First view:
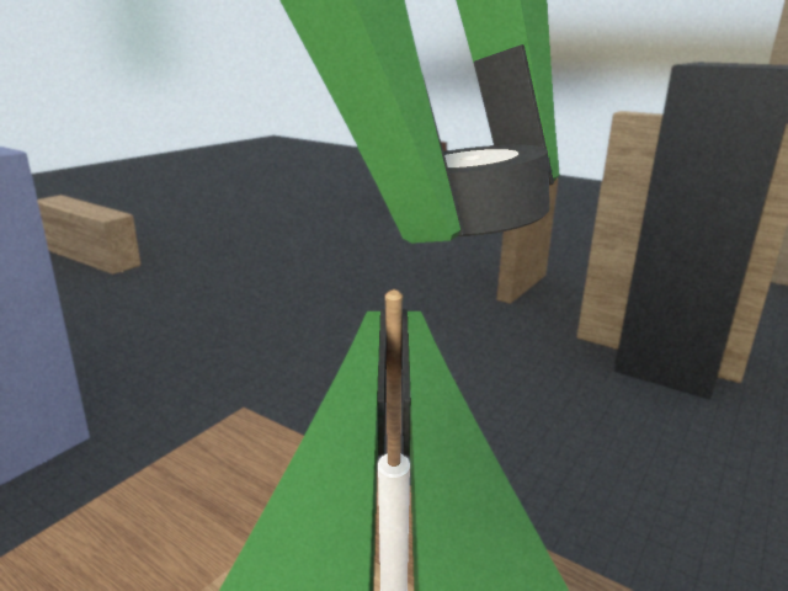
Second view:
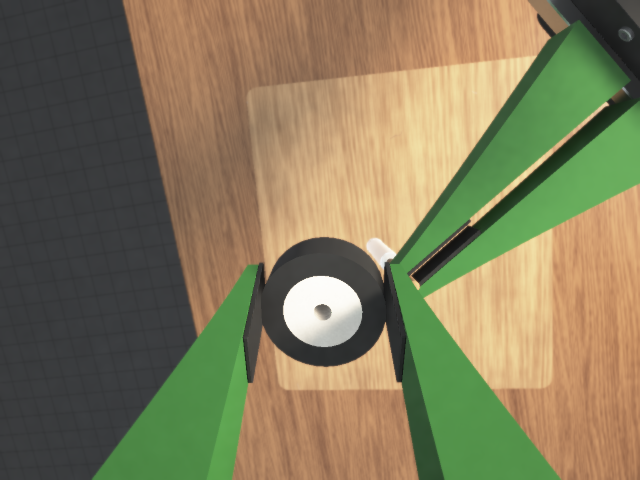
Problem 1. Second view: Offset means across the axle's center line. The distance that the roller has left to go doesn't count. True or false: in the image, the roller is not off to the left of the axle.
False
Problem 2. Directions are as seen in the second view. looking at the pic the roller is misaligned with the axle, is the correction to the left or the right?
to the right
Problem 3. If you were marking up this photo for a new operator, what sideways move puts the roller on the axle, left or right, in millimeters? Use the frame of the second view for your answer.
Right, 31.1 mm
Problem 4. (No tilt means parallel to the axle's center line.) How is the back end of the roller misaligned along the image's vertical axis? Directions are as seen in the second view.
Tilted down
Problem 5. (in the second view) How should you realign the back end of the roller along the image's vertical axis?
Tilt it up
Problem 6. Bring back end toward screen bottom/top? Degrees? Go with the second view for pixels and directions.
Toward screen top, 13.7°
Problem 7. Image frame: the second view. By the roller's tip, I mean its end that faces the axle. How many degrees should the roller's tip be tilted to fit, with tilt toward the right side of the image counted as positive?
-4.0°
